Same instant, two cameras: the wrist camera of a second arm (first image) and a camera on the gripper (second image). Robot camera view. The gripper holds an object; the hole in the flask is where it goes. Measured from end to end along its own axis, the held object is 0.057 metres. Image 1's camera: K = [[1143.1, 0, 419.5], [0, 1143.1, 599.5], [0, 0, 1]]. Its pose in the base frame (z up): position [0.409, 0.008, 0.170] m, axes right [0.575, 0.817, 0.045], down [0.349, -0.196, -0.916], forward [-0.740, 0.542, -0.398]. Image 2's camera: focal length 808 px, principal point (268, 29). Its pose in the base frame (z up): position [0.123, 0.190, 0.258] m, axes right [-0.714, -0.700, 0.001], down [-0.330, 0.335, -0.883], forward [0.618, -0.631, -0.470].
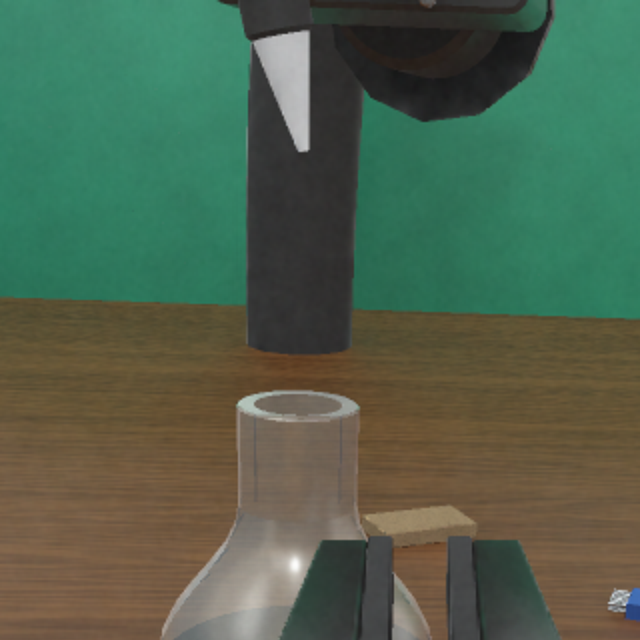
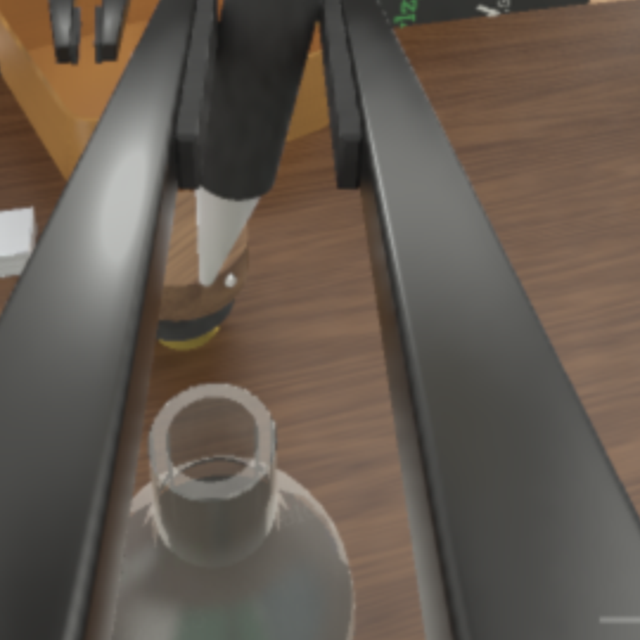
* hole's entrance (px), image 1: (298, 404)
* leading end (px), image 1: (303, 151)
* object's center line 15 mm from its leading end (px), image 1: (287, 68)
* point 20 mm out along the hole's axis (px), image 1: (298, 306)
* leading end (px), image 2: (206, 280)
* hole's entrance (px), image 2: (212, 437)
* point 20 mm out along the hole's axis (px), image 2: (209, 367)
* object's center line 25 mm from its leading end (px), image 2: (236, 153)
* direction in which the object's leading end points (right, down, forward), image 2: [-0.21, 0.89, 0.41]
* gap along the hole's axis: 49.0 mm
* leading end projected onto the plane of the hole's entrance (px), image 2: (215, 470)
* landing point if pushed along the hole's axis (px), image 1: (302, 396)
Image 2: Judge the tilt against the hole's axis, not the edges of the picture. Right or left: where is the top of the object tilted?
right
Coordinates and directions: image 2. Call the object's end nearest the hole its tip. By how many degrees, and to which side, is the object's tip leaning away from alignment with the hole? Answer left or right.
12.4 degrees, left
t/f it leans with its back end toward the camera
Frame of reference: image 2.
false
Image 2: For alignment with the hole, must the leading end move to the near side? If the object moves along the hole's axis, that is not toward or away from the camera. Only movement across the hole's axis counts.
no
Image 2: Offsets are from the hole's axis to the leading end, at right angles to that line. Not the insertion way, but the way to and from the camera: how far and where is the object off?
7.0 mm too close to the camera
